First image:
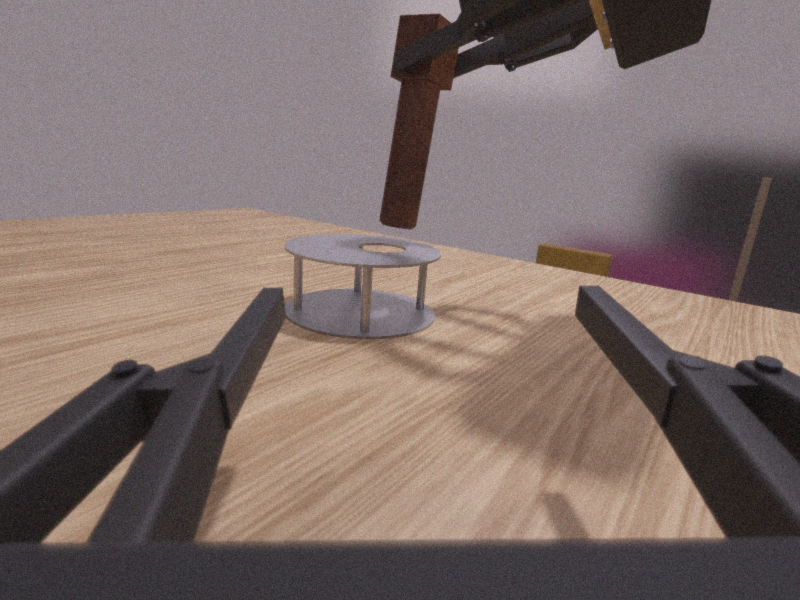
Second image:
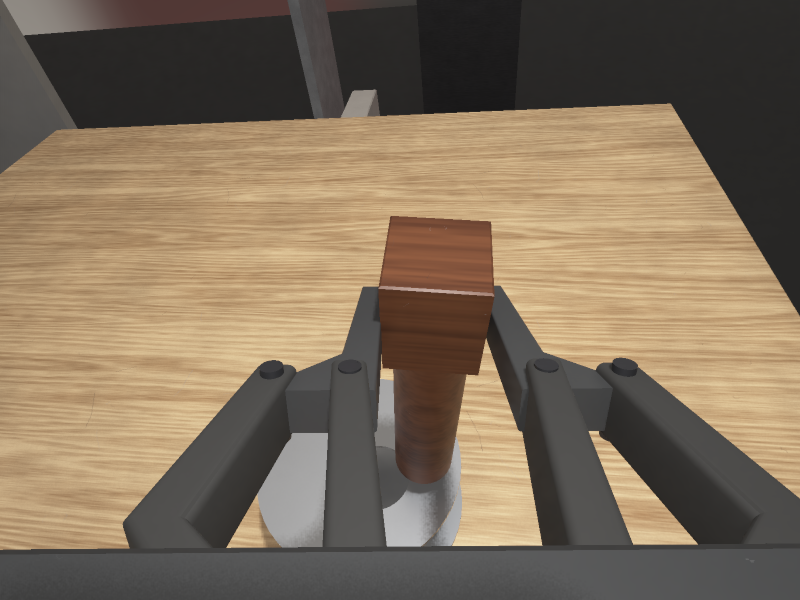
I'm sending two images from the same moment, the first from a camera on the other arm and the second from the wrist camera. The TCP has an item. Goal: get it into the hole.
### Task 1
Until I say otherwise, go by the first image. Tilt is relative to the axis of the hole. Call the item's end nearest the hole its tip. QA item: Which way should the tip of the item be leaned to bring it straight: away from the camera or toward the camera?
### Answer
The tip should be leaned 3° away from the camera.

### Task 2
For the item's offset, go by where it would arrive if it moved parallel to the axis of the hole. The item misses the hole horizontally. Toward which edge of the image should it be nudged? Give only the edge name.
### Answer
left

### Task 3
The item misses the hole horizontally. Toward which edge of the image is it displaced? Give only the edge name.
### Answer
right

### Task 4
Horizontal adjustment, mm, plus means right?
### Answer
-8.4 mm

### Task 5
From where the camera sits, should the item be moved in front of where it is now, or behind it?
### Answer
in front

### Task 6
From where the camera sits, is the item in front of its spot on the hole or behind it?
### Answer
behind

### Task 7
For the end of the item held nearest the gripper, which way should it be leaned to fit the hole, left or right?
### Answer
left

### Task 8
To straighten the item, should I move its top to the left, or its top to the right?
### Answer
Top to the left
